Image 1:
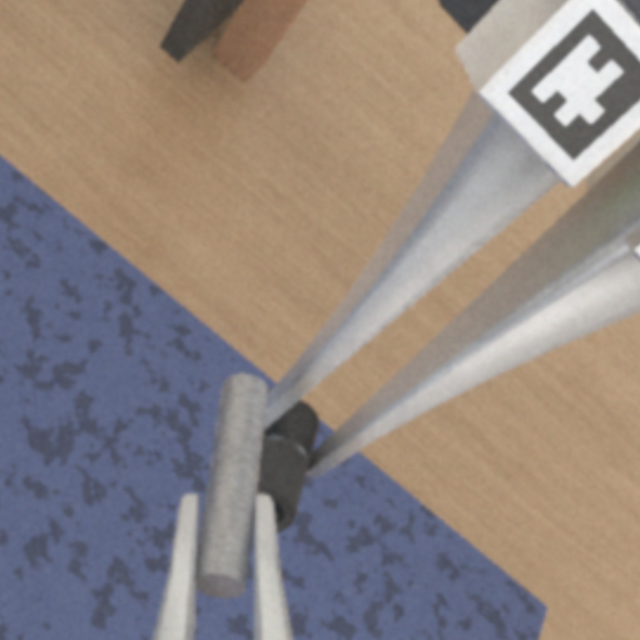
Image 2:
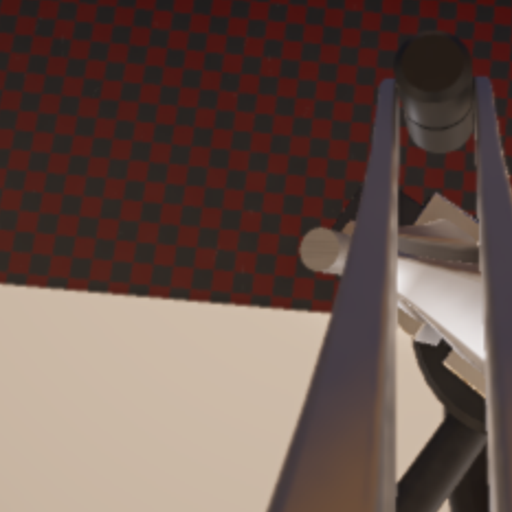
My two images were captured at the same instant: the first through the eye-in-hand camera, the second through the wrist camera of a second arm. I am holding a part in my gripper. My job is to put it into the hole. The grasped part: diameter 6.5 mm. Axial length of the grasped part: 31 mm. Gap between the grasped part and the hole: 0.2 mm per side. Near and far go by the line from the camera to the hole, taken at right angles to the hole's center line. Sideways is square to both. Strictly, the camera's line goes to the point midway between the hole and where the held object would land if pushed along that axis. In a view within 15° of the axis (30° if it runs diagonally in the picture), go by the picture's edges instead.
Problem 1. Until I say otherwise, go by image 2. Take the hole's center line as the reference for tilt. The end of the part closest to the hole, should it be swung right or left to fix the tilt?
It should be swung right.
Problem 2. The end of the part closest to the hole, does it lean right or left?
It leans left.
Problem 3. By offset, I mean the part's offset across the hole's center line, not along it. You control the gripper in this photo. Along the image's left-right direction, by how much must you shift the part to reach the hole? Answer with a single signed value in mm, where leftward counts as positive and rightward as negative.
-25 mm
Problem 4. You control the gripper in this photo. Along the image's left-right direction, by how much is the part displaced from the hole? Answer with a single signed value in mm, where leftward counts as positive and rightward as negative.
+25 mm
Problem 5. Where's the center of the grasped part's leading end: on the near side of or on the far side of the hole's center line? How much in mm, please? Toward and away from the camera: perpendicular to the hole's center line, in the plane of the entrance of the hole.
Near side, 10 mm
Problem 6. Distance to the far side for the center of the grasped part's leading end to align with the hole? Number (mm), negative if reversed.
10
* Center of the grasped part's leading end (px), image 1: (244, 388)
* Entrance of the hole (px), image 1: (262, 510)
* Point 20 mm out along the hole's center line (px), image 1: (234, 606)
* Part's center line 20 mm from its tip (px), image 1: (229, 510)
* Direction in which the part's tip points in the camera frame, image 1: [0.14, -0.83, 0.53]
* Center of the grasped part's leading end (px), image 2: (319, 249)
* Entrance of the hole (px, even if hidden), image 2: (440, 120)
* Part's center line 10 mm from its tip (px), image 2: (344, 254)
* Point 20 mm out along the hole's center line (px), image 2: (445, 156)
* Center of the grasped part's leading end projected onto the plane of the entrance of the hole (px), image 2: (316, 246)
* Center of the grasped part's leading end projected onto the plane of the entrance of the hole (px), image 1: (249, 377)
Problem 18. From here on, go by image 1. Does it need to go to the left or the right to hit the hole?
right
